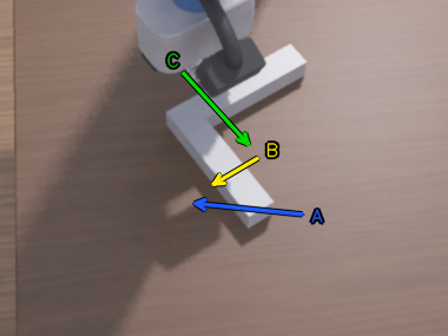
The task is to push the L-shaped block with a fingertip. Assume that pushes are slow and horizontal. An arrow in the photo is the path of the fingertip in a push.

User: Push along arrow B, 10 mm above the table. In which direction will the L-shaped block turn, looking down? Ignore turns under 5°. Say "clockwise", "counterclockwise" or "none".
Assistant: clockwise
